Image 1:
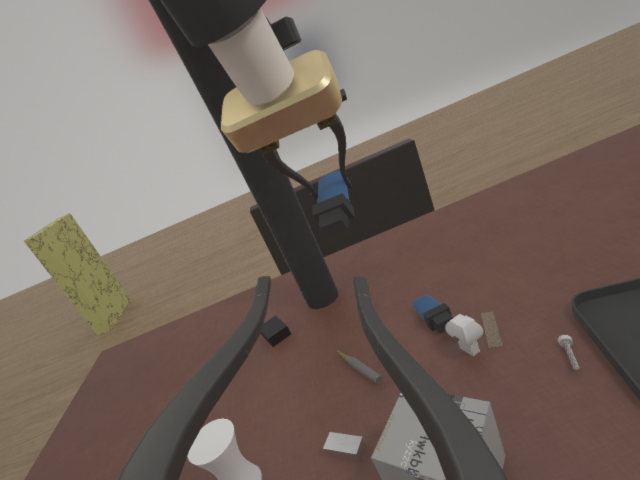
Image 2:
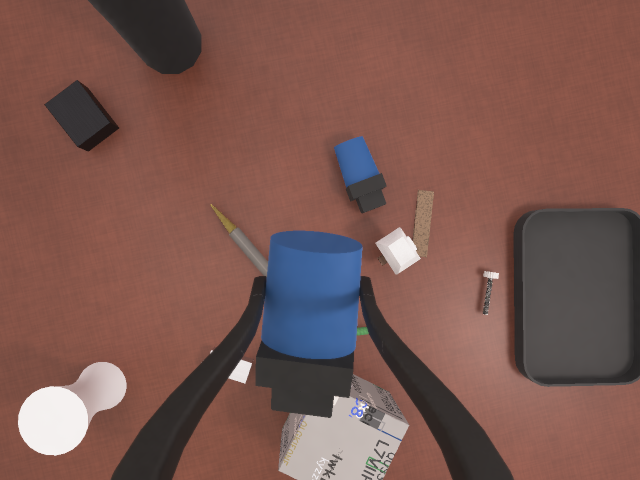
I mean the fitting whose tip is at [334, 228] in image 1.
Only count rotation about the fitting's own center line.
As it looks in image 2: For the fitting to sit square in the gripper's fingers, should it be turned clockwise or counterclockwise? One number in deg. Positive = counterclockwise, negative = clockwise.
5.9
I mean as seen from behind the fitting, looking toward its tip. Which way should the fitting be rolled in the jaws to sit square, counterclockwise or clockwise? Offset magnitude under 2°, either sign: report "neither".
counterclockwise
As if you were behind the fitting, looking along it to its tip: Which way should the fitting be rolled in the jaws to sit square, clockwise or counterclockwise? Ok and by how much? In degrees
counterclockwise, 5.9°
